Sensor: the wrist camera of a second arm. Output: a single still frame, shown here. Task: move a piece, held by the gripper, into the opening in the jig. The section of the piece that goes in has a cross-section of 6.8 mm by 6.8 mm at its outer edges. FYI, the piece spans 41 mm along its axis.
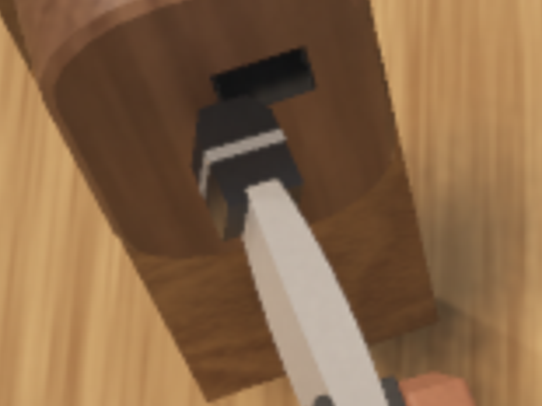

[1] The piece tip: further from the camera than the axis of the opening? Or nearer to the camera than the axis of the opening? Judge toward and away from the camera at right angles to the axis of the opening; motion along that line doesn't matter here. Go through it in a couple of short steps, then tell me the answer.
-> Tip at (220, 113), opening at (264, 83)
Gap along the axis ≈ 0.4 mm
Pushed straight in, it lands at (219, 109)
Its miss has a component of 11.6 px further from the camera
Scale that way ≈ 5.36 px/mm
Offset = 11.6 / 5.36 = 2.2 mm
Final answer: further
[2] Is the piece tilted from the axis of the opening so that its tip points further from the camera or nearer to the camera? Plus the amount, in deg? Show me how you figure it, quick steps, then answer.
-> Tip at (220, 113)
20 mm back along its center line: (304, 311)
If it were straight, that would be at (285, 314)
The difference has a component of 3.5 px further from the camera
At about 4.5 px/mm, that's 3.5 / 4.5 = 0.8 mm
Its rear end leans asin(0.8 / 20) = 2° that way, so its tip points nearer to the camera
Final answer: nearer, 2°
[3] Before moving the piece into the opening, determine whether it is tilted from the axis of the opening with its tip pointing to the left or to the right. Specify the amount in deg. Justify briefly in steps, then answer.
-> Tip at (220, 113)
20 mm back along its center line: (304, 311)
If it were straight, that would be at (285, 314)
The difference has a component of 18.9 px to the right
At about 12.12 px/mm, that's 18.9 / 12.12 = 1.6 mm
Its rear end leans asin(1.6 / 20) = 5° that way, so its tip points to the left
Final answer: left, 5°
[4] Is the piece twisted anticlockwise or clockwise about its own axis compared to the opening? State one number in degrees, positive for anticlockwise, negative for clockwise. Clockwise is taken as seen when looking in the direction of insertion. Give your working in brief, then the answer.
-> Across its tip, its midline runs from (197, 120) to (243, 106)
Matched to the opening, that would run from (197, 123) to (243, 104)
So it's rolled about 13° clockwise
Final answer: -13
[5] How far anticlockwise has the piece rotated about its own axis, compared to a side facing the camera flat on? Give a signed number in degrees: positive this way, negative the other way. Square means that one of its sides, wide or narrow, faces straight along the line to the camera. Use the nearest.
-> -14
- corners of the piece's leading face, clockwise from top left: (198, 108), (245, 94), (242, 118), (195, 132)
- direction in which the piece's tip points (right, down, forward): [-0.43, -0.83, 0.36]
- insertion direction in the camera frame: [-0.36, -0.84, 0.41]
